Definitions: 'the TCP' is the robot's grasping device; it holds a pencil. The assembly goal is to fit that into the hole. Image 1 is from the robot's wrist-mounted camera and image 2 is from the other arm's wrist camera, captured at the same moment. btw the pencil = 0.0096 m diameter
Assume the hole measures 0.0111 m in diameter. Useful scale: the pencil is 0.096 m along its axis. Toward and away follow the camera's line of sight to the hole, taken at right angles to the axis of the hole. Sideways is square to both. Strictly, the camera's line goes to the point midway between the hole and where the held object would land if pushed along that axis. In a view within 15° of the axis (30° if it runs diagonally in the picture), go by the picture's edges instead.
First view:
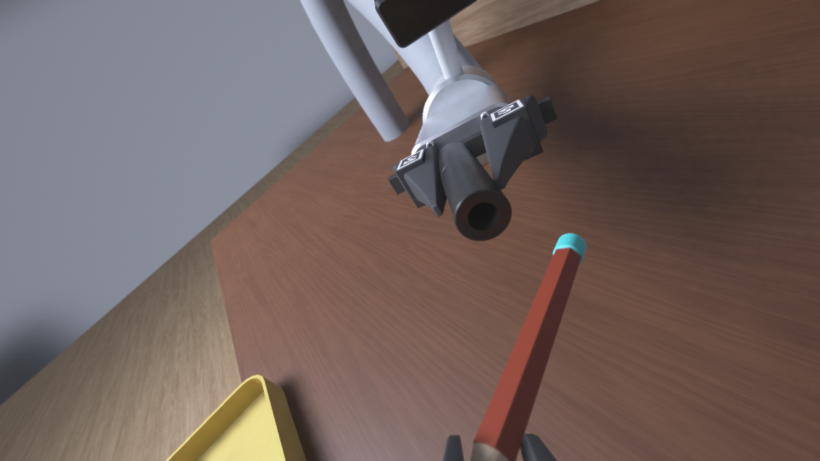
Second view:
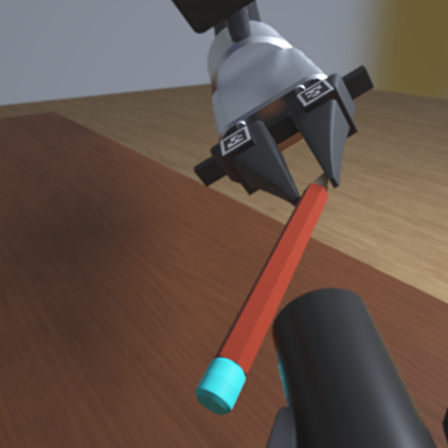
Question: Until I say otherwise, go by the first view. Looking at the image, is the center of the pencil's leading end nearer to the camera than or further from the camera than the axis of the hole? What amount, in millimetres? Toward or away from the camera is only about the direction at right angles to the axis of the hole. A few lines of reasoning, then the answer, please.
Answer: The first view: leading end at [572, 243], hole at [483, 216]
The second view: leading end at [210, 405], hole at [320, 323]
Let g be the gap along the axis, d the offset away from the first view's camera, and s the offset to the right in the first view
s ≈ 19.6 mm
In the first view it looks 23.2 mm out along the axis: 0.47 g + 0.87 d - 0.15 s = 23.2
In the second view it looks -8.7 mm out along the axis: 0.79 g - 0.55 d + 0.27 s = -8.7
Solving: g = 2.3 mm, d = 28.8 mm
Final answer: Further, 28.8 mm
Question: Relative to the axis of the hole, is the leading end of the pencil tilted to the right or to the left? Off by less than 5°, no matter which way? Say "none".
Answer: Right
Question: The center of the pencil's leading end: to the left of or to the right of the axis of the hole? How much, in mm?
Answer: Right, 19.6 mm
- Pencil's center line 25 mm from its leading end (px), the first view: [556, 285]
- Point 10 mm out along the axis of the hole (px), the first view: [489, 229]
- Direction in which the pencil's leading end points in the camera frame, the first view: [0.53, -0.51, 0.68]
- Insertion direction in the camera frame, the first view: [-0.01, -0.45, 0.89]
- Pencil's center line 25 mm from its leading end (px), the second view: [255, 316]
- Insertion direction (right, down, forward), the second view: [0.17, 0.46, -0.87]
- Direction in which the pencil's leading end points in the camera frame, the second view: [-0.40, 0.56, -0.73]
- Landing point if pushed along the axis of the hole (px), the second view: [211, 415]
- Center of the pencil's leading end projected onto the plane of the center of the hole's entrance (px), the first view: [569, 240]
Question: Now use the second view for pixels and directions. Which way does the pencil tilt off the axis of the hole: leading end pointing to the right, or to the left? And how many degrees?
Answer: Left, 34°
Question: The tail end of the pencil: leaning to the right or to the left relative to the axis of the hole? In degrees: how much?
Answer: Right, 34°
